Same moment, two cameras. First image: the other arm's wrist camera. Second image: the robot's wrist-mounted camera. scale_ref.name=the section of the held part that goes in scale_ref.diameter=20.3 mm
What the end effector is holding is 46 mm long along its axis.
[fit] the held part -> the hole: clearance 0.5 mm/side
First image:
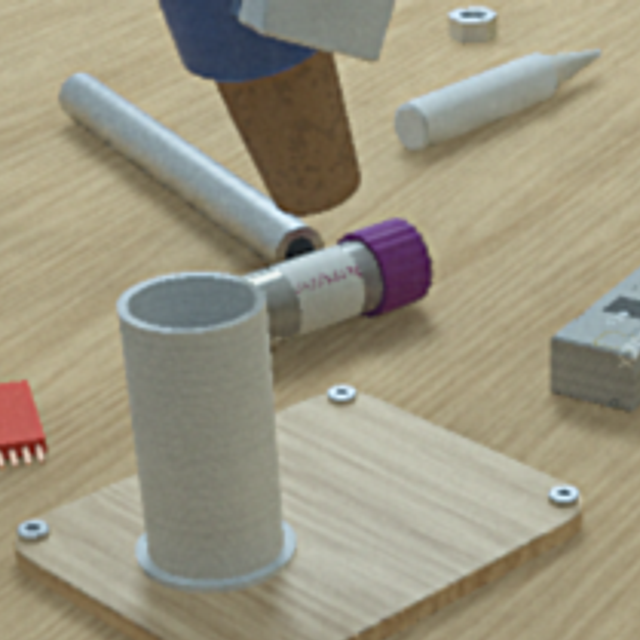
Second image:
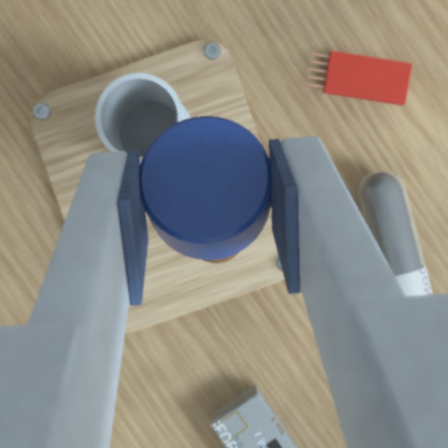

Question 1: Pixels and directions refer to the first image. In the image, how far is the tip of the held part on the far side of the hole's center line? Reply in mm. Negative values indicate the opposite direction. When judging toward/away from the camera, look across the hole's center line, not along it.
30.3
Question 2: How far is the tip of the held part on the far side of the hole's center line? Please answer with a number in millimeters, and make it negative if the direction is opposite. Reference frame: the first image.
30.3
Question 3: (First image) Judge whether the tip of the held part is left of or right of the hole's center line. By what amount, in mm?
Right, 22.5 mm
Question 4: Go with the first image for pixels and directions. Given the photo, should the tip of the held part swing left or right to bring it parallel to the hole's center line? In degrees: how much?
Left, 15 degrees
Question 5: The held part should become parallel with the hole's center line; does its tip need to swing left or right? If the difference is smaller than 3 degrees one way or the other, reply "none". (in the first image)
Left
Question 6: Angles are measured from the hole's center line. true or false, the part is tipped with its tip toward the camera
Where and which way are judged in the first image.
false
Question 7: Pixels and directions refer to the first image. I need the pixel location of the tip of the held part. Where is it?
(317, 189)
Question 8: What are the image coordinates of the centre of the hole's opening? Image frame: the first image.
(191, 301)
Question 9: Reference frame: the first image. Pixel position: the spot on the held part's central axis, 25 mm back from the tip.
(272, 60)
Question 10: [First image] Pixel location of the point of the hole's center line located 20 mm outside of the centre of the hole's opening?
(179, 182)
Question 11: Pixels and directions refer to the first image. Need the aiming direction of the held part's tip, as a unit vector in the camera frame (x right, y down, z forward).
[0.24, 0.66, 0.71]
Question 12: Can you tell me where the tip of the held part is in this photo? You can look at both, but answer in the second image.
(216, 233)
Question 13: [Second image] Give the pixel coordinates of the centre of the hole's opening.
(139, 117)
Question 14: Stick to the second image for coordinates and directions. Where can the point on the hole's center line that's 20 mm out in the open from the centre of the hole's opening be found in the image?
(131, 108)
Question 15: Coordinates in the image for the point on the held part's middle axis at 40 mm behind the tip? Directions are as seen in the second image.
(206, 185)
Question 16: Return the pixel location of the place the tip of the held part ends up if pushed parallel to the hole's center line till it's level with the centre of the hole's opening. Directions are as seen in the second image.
(215, 232)
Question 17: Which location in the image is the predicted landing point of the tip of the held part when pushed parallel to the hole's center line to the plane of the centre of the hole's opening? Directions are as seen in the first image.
(319, 224)
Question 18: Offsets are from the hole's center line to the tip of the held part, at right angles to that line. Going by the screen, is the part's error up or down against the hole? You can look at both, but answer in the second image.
The error is down on the screen.
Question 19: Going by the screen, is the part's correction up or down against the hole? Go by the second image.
The correction is up on the screen.
